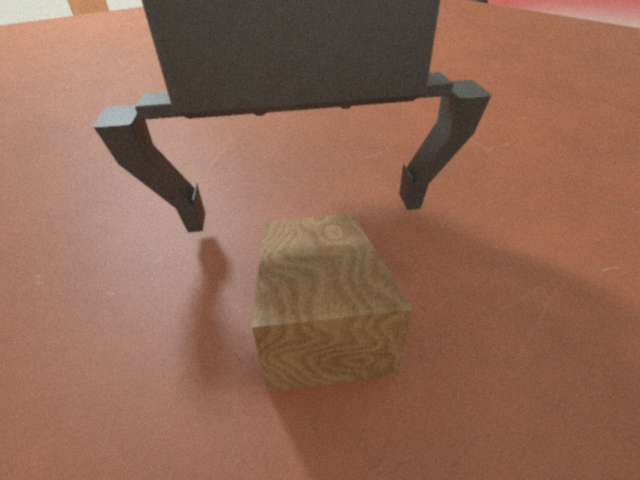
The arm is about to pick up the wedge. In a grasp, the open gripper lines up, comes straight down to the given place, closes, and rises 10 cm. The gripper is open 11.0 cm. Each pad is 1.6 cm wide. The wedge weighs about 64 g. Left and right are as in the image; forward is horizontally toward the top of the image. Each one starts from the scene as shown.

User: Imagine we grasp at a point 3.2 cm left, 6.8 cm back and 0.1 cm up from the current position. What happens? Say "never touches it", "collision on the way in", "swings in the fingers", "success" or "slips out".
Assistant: collision on the way in

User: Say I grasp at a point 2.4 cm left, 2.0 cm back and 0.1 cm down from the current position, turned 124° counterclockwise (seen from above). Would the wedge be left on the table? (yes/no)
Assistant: yes

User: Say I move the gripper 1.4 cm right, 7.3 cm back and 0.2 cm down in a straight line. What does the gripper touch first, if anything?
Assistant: Nothing
